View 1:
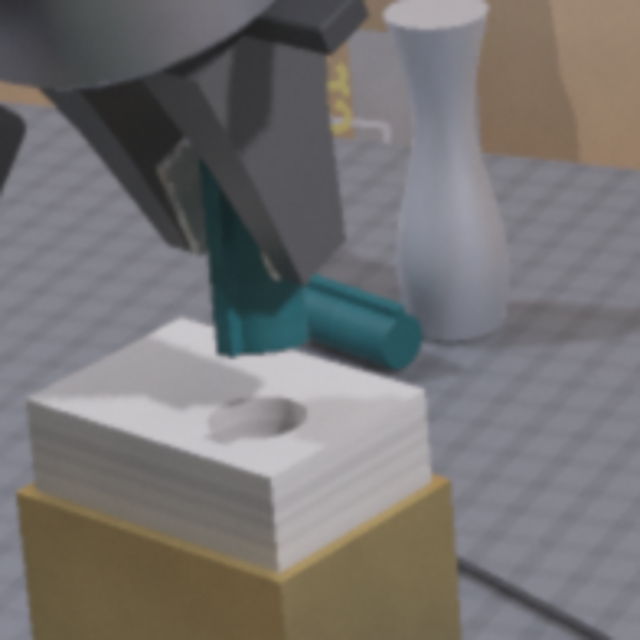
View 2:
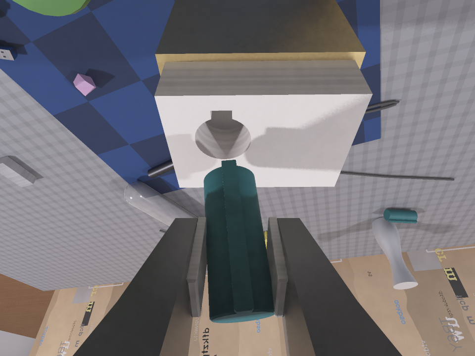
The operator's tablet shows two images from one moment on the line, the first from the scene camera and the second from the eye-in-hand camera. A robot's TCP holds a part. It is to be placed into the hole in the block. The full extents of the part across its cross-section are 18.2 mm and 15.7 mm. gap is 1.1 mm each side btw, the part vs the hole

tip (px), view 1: (264, 343)
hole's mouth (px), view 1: (257, 417)
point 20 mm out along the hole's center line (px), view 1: (248, 314)
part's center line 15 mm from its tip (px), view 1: (257, 262)
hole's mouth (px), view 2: (223, 140)
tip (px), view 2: (229, 179)
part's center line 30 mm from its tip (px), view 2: (239, 279)
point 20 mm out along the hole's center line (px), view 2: (220, 189)
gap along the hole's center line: 11.8 mm
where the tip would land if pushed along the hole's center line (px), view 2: (229, 152)
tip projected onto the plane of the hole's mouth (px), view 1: (270, 403)

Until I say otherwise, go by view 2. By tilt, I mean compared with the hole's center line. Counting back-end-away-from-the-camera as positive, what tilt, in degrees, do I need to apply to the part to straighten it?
-6 degrees

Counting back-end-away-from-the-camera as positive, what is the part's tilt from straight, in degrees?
6 degrees

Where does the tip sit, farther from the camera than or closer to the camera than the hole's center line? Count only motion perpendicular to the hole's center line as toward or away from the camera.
farther

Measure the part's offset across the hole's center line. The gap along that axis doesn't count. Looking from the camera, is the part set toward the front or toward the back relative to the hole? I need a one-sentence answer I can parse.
It is set toward the back.

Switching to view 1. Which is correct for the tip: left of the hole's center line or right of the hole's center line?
right

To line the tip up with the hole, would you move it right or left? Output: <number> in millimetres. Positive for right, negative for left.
-2.4

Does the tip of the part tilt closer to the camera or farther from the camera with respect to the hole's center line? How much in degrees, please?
closer, 8 degrees

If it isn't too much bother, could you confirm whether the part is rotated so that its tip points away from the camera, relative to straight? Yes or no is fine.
No
